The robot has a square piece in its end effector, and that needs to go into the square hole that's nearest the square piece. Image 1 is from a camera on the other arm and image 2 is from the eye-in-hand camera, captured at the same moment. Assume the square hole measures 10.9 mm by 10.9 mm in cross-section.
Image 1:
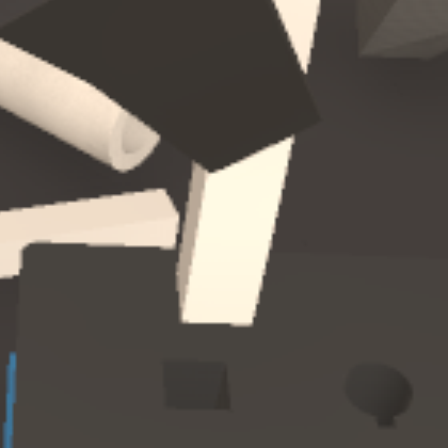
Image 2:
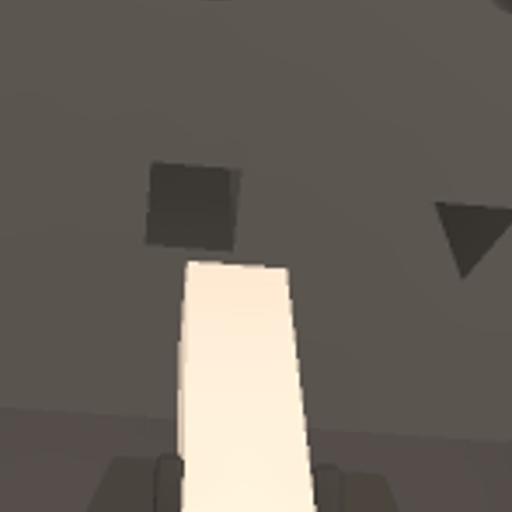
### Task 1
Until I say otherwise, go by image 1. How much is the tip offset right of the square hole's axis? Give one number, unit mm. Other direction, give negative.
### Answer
0
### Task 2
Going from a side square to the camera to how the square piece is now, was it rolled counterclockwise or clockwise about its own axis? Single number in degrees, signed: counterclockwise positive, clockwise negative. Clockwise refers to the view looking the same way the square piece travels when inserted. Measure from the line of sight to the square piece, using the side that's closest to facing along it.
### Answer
13
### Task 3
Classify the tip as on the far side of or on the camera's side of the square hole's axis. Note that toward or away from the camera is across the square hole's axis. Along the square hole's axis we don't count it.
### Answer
camera's side
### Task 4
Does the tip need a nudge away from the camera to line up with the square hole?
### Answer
yes
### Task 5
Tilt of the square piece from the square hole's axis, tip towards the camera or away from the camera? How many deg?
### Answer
0°
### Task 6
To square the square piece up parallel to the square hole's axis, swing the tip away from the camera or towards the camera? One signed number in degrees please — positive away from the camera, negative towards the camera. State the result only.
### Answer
0
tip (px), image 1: [213, 298]
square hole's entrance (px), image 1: [196, 384]
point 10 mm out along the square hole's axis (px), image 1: [204, 342]
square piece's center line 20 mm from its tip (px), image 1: [233, 193]
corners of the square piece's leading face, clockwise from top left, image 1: [176, 273], [244, 275], [251, 324], [181, 322]
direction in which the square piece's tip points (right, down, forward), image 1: [0.00, 0.76, 0.65]
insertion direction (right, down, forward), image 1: [0.00, 0.76, 0.65]
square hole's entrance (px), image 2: [192, 207]
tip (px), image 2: [232, 309]
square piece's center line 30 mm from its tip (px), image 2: [238, 463]
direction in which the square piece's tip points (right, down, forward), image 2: [-0.05, -0.48, 0.87]
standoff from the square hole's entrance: 24 mm
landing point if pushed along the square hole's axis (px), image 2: [228, 218]
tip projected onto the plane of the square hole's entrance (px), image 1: [191, 404]
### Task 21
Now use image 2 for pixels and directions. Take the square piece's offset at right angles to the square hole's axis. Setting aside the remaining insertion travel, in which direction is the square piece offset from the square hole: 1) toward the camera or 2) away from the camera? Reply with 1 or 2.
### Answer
2
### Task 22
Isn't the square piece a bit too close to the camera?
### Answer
No
